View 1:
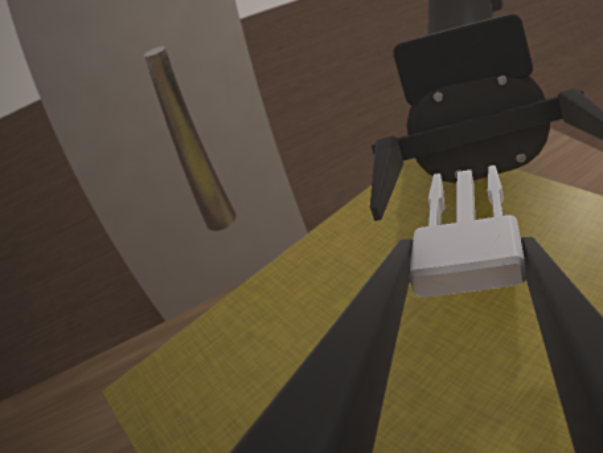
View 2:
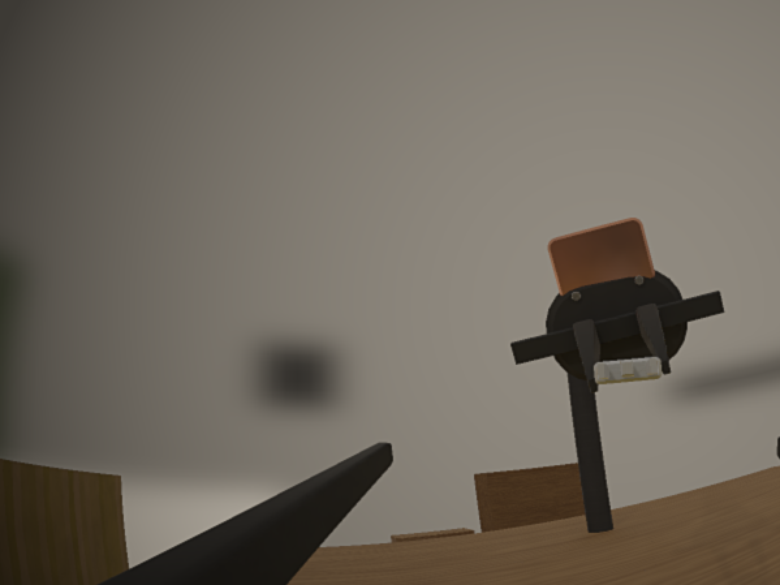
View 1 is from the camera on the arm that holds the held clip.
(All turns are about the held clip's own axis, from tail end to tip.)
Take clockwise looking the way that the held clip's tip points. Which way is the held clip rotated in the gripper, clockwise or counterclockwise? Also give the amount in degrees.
counterclockwise, 9°
